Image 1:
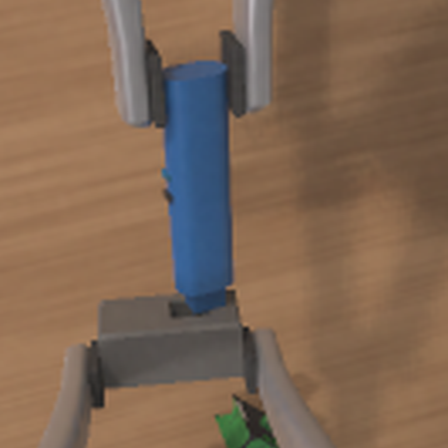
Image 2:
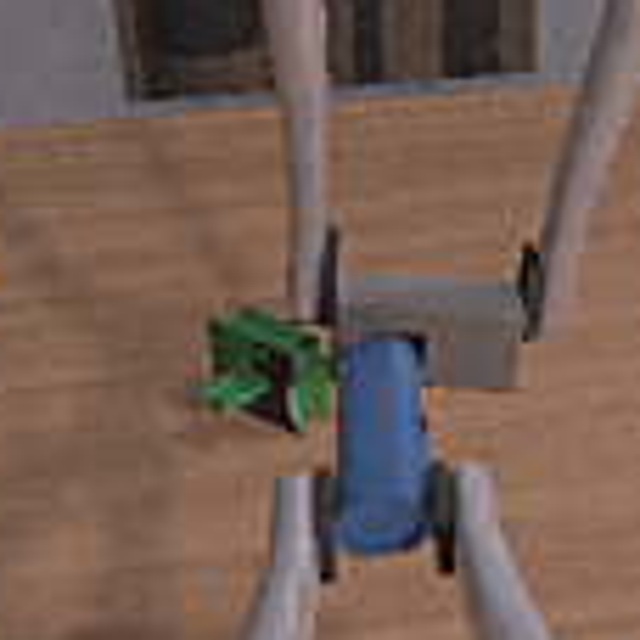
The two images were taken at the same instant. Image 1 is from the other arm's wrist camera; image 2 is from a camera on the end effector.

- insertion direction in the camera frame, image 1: [0.03, 0.81, 0.59]
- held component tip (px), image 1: (205, 304)
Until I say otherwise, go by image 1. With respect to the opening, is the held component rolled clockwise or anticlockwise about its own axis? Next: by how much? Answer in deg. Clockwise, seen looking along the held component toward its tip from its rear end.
Can't tell exactly from this view: somewhere between 4 degrees clockwise and 27 degrees anticlockwise. A closer look or another angle would help.
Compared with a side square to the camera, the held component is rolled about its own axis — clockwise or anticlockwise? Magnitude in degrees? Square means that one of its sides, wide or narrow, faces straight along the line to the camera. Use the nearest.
Unclear from this view: probably between 16 degrees anticlockwise and 55 degrees anticlockwise. I'd look again from closer, or from another side.
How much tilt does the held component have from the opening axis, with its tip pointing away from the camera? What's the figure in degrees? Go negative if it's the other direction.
-1
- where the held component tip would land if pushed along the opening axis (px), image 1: (205, 305)
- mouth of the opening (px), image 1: (189, 307)
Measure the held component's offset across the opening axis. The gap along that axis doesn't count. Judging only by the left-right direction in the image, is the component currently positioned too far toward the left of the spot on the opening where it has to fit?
No
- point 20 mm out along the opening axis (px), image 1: (184, 235)
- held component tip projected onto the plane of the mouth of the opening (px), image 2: (376, 351)
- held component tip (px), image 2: (376, 351)
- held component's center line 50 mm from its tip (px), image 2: (382, 500)
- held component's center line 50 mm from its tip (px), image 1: (194, 105)
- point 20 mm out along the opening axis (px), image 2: (402, 400)
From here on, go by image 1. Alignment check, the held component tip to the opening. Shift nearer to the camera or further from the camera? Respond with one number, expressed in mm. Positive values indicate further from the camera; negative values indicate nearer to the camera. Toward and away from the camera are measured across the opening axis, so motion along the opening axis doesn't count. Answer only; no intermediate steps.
-0.7
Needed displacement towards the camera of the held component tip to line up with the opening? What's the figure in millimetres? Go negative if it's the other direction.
0.7
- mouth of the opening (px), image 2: (397, 350)
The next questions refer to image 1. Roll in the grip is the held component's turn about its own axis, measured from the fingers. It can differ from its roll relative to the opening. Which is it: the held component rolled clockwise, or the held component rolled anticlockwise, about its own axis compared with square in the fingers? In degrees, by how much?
Unclear from this view: probably between 1 degree anticlockwise and 32 degrees anticlockwise. A closer look or another angle would help.
